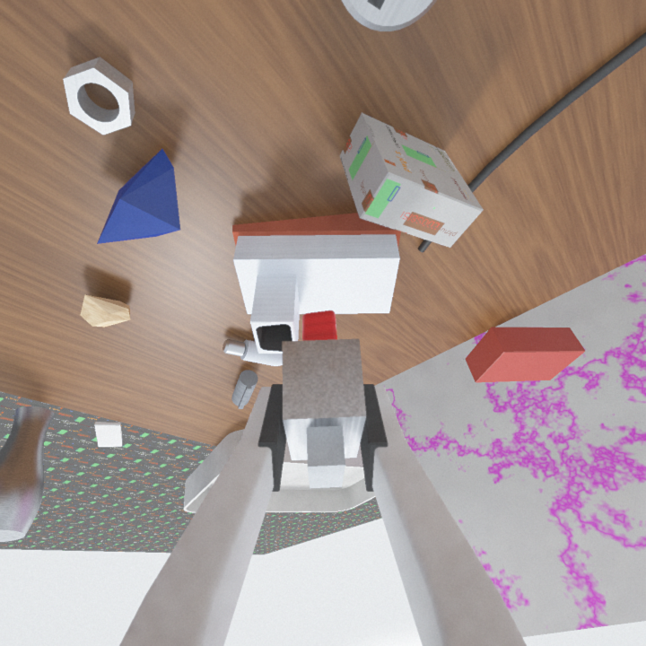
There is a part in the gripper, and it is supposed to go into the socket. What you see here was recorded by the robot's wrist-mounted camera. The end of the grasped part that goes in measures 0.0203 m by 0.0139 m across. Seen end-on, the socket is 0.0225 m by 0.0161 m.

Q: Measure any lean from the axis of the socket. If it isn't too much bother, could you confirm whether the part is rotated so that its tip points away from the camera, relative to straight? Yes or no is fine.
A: No

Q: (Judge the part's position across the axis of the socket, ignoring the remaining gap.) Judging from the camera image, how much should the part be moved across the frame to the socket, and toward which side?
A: 19.2 mm toward the left

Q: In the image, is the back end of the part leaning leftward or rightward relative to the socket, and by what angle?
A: Rightward, 2.8°

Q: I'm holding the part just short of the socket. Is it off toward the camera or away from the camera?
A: It's off toward the camera.

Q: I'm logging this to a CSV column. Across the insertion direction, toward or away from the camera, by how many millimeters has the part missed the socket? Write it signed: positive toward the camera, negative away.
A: 15.1

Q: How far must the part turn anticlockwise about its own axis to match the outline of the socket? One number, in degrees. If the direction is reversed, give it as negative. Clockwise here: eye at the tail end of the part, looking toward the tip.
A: 0.7
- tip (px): x=318, y=323
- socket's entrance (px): x=275, y=338
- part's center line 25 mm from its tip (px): x=321, y=375
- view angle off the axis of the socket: 54.6 deg
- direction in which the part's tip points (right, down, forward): [-0.05, -0.81, 0.58]
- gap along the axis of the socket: 1.7 mm
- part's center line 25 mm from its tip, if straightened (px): x=318, y=373
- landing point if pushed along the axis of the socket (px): x=318, y=320
